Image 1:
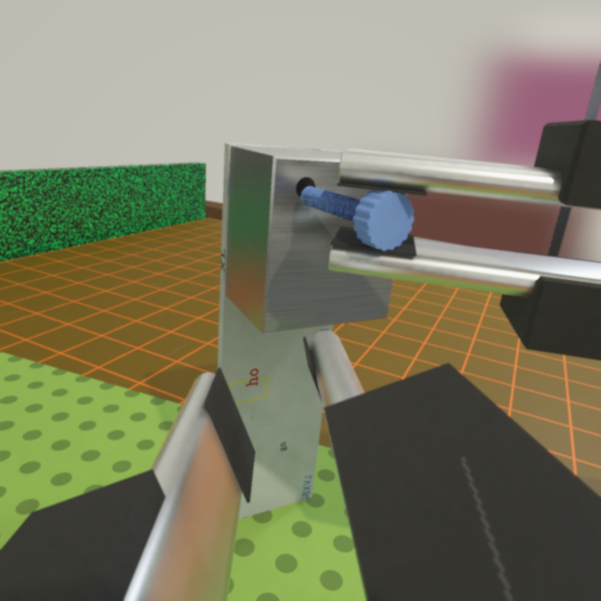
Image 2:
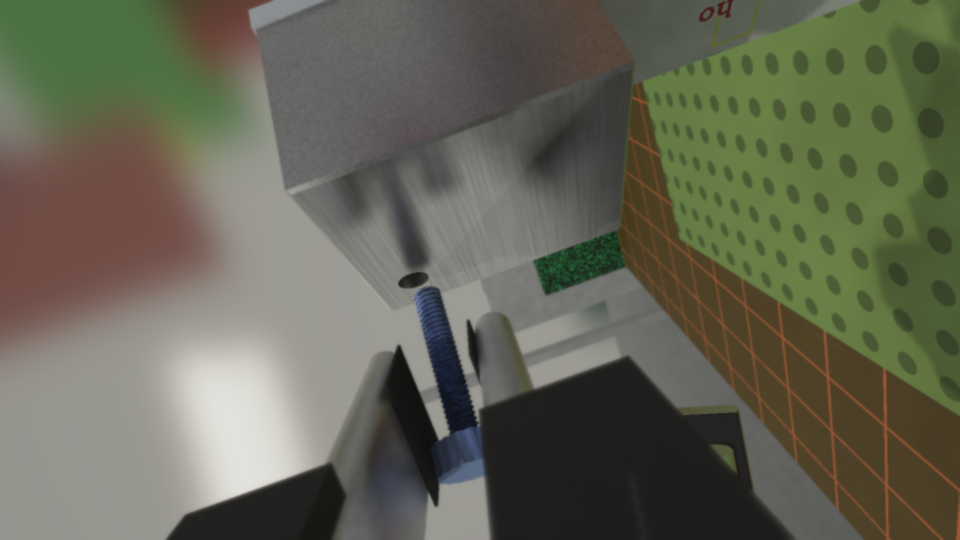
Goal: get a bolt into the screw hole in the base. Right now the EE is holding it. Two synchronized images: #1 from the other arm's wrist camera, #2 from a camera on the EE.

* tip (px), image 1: (308, 196)
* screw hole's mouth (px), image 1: (305, 188)
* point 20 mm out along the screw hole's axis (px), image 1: (339, 199)
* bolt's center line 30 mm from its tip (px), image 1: (370, 215)
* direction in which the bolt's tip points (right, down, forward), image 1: [-0.51, -0.33, 0.80]
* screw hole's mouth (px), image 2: (413, 280)
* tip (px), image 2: (426, 293)
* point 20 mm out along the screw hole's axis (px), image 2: (437, 365)
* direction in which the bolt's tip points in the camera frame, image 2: [-0.28, -0.81, 0.51]
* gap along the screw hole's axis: 4 mm
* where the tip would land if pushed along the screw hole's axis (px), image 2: (422, 278)
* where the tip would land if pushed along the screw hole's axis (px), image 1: (303, 194)

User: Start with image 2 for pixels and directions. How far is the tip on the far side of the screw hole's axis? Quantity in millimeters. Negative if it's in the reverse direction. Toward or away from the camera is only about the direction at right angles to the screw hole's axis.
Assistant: 0

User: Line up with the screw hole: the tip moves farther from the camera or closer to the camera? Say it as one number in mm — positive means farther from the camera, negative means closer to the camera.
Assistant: 0

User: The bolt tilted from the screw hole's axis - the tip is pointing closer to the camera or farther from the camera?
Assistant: farther

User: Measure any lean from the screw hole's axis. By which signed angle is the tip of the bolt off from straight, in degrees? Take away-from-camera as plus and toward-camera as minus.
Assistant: +4°

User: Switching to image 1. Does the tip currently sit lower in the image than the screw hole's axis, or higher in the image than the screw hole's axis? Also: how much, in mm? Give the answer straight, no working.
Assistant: lower, 2 mm

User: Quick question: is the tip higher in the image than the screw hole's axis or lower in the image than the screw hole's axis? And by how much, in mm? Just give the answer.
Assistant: lower, 2 mm
